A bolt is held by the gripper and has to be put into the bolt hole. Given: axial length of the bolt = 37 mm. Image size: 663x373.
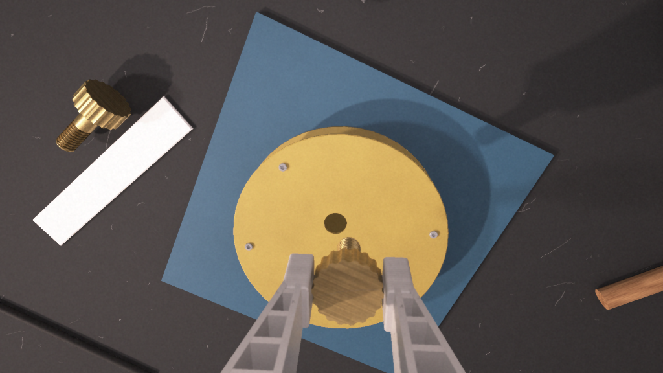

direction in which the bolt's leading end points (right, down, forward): [0.05, -0.26, 0.96]
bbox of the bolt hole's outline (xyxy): [324, 213, 346, 233]
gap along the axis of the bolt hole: 3.28 cm
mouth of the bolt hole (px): [335, 223]
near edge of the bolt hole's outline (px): [336, 213]
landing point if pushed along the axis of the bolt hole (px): [349, 216]
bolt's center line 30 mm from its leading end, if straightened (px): [347, 288]
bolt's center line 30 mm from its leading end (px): [347, 283]
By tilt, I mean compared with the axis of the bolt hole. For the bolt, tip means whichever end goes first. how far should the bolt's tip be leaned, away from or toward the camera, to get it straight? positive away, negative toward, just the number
-4°
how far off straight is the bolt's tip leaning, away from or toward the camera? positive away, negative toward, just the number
+4°
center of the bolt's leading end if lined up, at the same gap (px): [331, 255]
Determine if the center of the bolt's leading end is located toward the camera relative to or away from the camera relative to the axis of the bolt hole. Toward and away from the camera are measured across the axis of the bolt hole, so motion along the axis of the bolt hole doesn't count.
toward
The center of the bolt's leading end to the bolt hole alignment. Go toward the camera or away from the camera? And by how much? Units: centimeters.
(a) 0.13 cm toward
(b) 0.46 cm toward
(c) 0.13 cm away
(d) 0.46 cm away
d
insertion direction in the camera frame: [0.06, -0.33, 0.94]
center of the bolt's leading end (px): [348, 247]
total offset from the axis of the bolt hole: 0.82 cm
